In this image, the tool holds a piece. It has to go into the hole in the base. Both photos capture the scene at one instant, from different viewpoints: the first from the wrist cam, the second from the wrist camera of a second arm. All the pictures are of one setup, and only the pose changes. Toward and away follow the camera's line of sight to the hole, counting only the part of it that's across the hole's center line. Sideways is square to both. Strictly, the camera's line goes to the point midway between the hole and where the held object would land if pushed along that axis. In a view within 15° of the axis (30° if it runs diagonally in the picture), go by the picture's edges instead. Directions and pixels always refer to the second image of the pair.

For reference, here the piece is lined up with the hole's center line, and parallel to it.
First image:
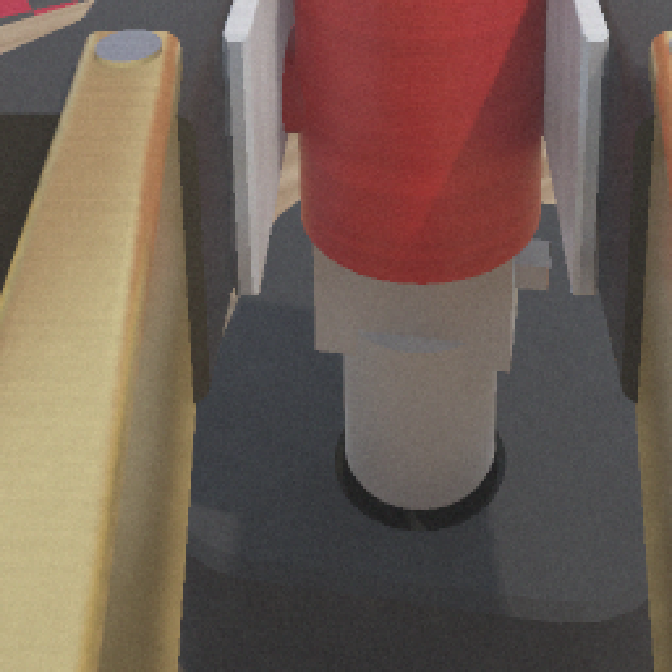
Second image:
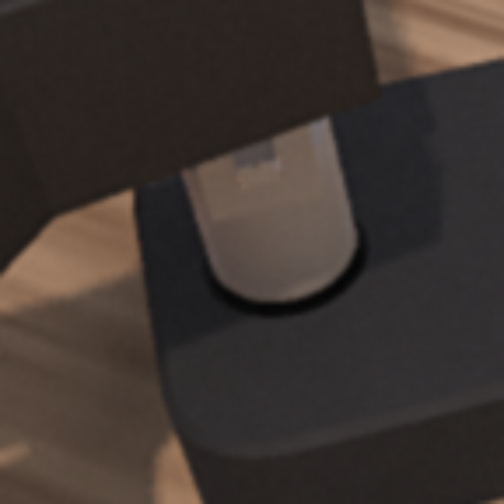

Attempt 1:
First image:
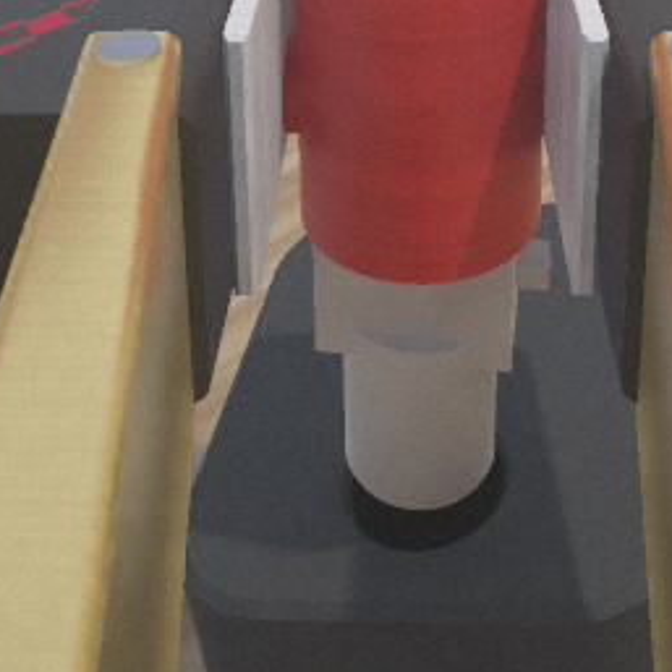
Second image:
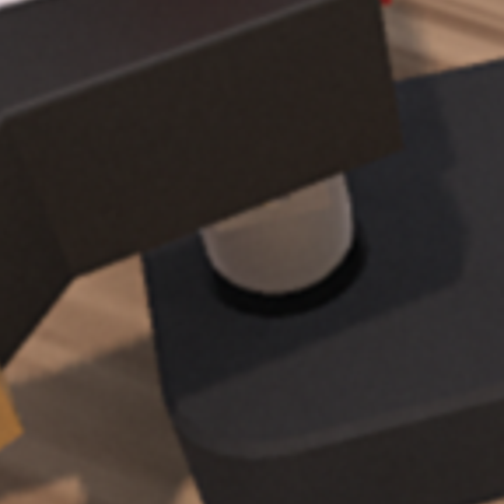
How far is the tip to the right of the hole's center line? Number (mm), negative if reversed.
0.0

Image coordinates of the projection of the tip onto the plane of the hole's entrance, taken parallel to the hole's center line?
[286, 256]

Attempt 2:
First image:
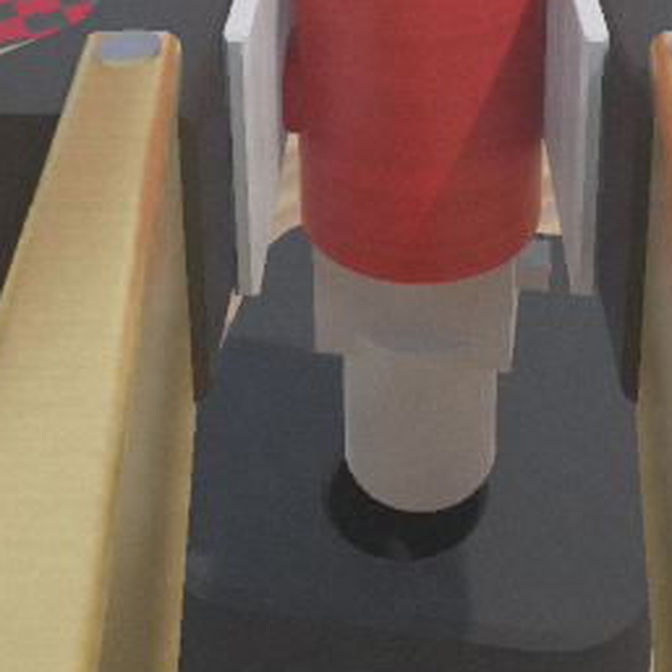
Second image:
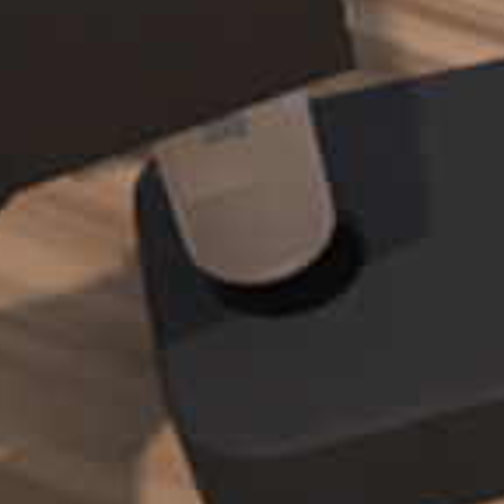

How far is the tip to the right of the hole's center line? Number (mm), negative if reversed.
-1.9

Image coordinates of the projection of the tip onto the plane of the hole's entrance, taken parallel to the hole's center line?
[273, 272]

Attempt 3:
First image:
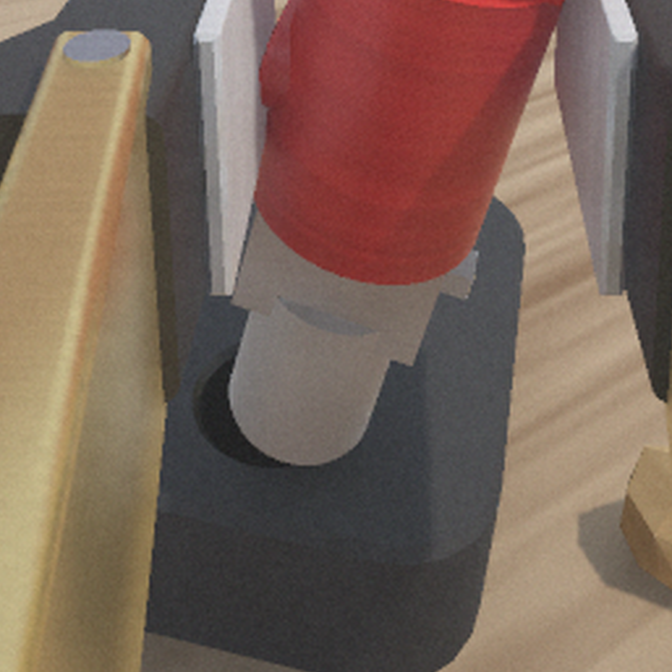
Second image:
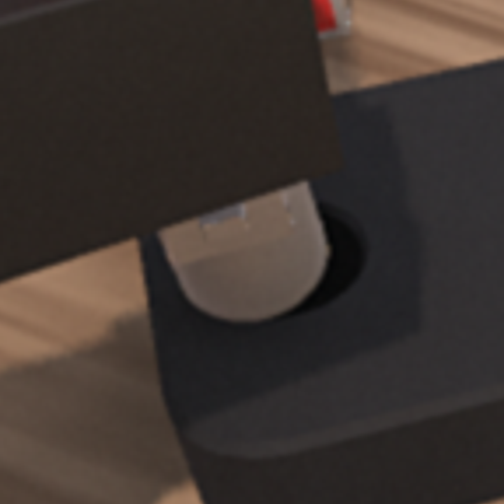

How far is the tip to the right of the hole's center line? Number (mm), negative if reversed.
-3.6

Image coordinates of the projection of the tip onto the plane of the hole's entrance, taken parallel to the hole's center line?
[261, 285]

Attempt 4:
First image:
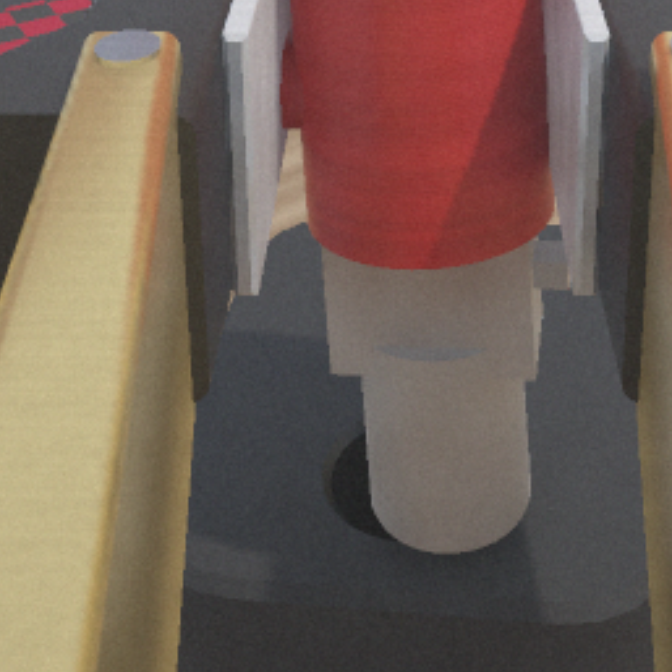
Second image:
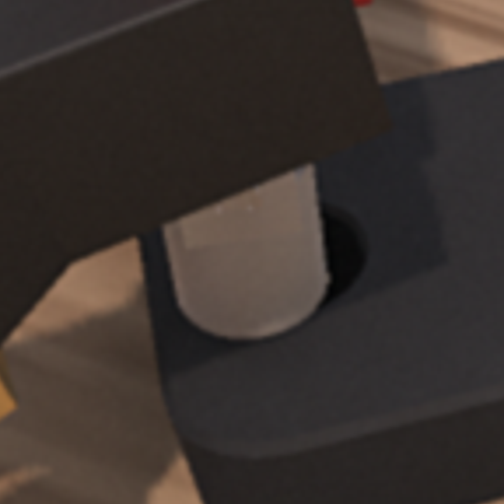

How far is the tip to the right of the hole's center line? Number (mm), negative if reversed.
-4.5

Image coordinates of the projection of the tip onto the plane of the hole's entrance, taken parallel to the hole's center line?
[255, 295]

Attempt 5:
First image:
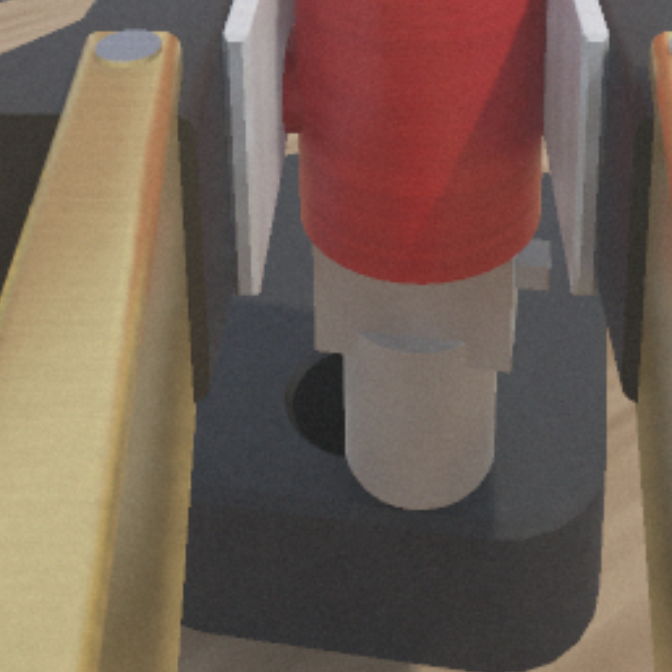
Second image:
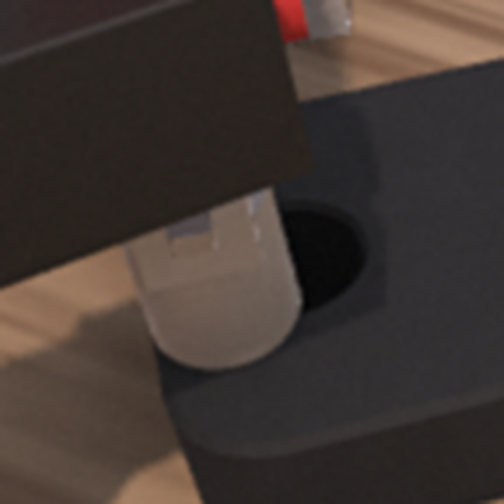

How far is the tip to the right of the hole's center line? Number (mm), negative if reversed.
-8.0

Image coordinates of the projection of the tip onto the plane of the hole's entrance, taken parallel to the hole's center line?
[228, 319]
